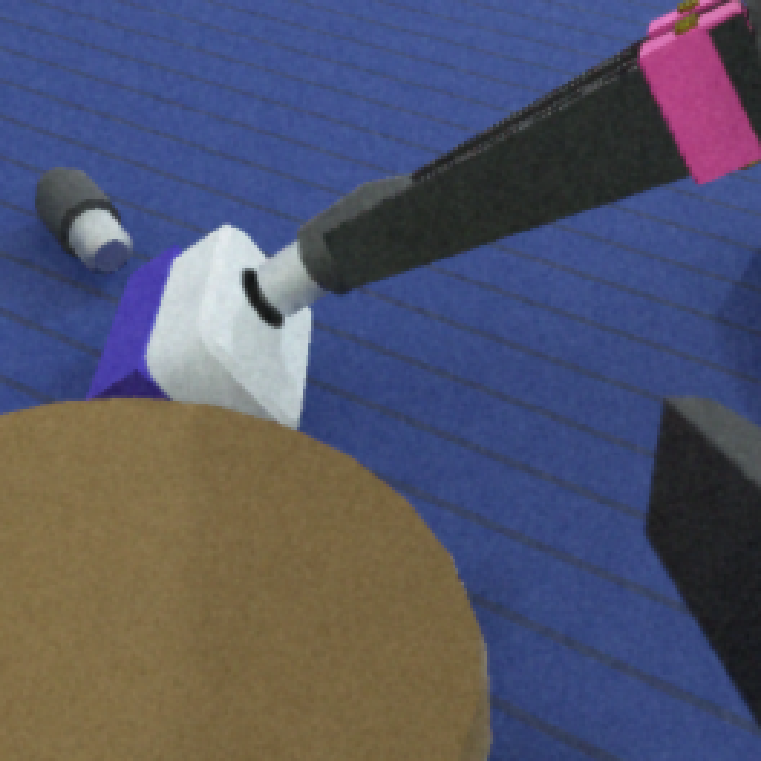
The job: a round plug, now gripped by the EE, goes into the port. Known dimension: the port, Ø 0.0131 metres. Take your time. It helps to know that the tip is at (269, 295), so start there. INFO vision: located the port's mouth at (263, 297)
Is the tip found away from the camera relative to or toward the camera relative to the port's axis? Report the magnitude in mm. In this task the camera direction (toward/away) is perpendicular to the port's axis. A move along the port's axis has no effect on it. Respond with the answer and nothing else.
toward, 0.1 mm
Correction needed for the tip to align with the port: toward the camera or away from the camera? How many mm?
away, 0.1 mm
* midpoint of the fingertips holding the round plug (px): (350, 247)
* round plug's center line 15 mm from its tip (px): (326, 258)
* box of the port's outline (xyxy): [242, 270, 282, 325]
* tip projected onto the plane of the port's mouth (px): (263, 298)
